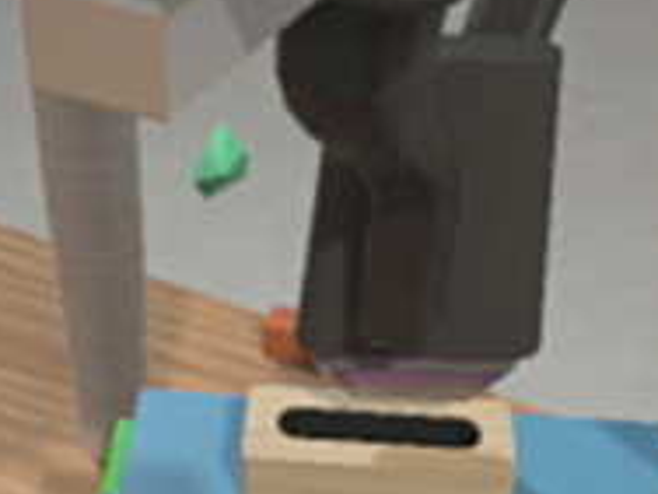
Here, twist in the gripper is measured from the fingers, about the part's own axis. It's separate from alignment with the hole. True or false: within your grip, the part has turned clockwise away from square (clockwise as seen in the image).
False

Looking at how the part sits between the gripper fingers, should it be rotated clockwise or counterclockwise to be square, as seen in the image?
Clockwise

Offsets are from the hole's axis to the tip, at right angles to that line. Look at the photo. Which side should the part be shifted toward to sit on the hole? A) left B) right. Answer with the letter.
A

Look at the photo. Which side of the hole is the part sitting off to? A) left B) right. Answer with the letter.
B

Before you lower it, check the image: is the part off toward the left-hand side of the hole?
No

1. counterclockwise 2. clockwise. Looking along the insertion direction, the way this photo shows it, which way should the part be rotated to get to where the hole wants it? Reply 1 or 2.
2

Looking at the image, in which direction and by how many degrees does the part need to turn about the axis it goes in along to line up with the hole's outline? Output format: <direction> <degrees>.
clockwise 3

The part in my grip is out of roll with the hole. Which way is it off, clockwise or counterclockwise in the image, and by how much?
Counterclockwise, by 3°.

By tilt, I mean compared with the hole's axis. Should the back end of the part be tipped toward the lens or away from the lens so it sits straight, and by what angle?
Toward the lens, 3°

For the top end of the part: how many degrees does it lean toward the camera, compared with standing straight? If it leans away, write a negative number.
-3°

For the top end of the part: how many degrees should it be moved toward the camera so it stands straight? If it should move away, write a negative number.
+3°
